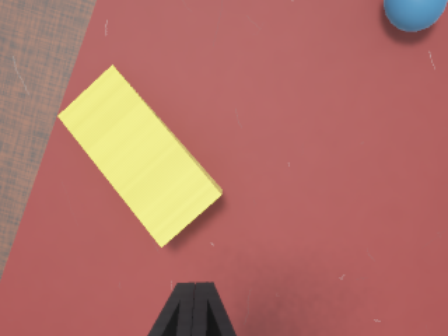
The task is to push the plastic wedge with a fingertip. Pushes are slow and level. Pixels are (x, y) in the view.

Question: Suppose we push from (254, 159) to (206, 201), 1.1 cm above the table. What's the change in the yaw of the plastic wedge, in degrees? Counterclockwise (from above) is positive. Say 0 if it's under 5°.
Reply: -23
